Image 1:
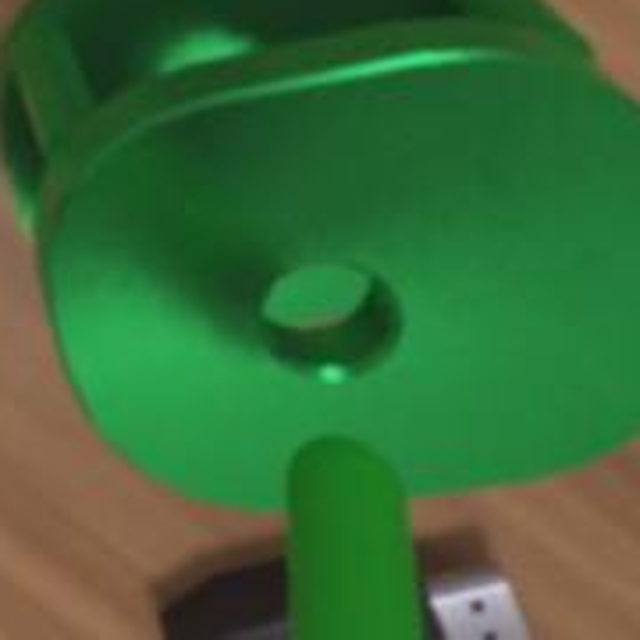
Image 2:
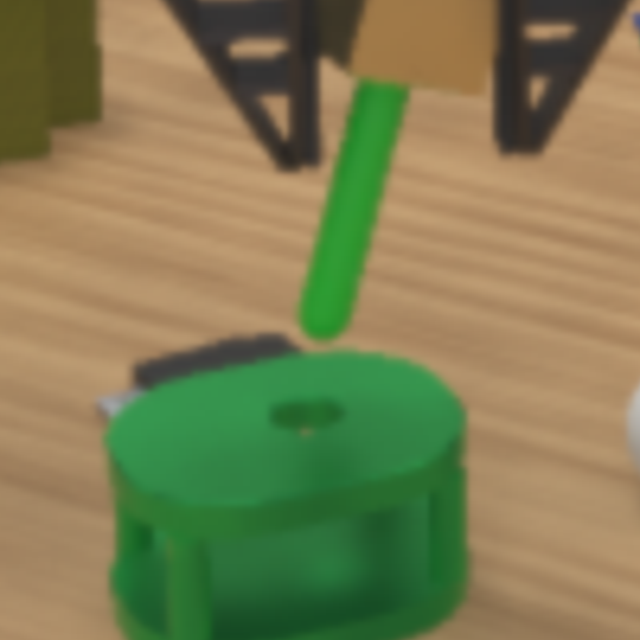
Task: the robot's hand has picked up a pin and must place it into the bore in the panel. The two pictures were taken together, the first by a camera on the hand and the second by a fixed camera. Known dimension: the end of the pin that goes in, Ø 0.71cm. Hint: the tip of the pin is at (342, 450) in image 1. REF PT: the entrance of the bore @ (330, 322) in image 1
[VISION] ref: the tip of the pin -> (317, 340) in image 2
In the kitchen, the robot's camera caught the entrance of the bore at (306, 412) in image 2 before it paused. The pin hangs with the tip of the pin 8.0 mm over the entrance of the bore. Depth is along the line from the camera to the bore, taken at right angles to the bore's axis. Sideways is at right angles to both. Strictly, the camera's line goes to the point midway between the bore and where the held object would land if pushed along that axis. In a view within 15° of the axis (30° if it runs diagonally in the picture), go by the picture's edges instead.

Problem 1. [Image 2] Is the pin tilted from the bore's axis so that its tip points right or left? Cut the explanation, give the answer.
Left
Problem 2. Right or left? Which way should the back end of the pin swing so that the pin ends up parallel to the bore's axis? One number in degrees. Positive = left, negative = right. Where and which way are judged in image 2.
16
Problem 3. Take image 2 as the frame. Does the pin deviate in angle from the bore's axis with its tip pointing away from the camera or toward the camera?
Toward
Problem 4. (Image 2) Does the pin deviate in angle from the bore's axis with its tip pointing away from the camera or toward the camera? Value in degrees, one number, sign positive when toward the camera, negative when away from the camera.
10
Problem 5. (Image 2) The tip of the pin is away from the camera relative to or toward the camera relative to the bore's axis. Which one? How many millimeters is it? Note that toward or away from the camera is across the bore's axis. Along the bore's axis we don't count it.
4 mm away
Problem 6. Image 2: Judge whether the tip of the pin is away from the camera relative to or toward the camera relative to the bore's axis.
Away
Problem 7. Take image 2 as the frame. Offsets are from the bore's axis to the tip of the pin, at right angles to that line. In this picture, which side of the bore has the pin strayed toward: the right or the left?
It has strayed toward the right.
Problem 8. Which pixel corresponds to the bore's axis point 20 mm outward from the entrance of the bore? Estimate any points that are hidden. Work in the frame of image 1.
(457, 557)
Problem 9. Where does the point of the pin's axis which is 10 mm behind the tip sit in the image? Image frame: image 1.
(352, 587)
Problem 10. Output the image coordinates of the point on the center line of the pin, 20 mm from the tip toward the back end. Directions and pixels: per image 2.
(356, 190)
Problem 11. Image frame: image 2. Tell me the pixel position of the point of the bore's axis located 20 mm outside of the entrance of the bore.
(303, 267)
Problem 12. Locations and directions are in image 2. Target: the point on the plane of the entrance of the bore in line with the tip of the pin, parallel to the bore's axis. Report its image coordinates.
(319, 397)
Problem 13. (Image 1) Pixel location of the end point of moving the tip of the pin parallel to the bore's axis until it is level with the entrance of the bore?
(300, 364)
